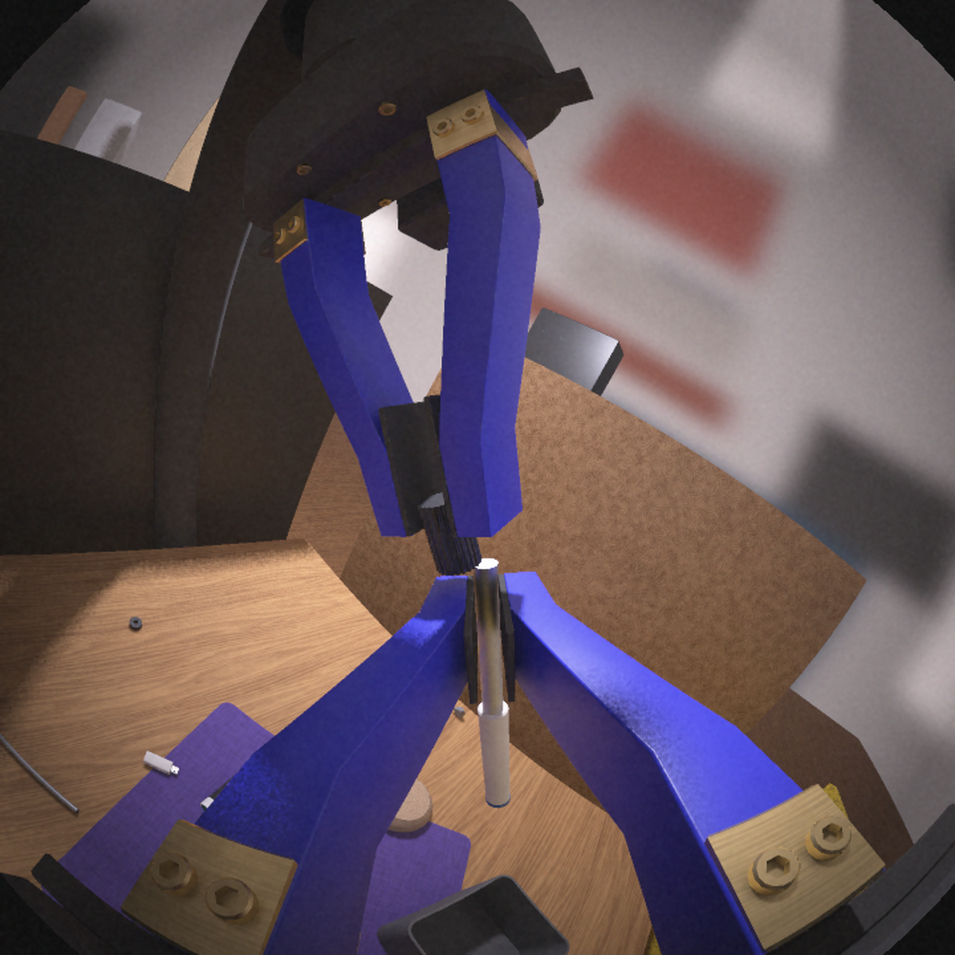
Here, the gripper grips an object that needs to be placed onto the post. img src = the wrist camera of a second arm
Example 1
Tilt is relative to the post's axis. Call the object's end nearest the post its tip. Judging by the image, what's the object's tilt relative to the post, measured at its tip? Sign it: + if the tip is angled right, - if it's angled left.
10°
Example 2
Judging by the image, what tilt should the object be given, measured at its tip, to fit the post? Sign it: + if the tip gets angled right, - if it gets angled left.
-10°
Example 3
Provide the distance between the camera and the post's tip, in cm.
12.2 cm
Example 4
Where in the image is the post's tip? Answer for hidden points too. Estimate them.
(485, 563)
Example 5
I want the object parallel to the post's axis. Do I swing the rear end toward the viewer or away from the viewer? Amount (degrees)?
Away, 2 degrees
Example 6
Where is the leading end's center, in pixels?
(459, 564)
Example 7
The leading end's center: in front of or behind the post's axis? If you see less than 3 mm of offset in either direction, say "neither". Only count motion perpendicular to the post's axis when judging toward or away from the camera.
In front
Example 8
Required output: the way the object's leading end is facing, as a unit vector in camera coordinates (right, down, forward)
[0.23, 0.94, 0.25]
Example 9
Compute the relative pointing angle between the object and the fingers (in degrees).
5 degrees
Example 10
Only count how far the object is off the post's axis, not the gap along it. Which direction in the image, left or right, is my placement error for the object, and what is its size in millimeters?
Left, 7.8 mm
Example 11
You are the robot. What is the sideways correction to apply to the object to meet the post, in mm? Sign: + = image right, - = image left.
+7.8 mm
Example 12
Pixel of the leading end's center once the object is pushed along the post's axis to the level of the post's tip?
(460, 570)
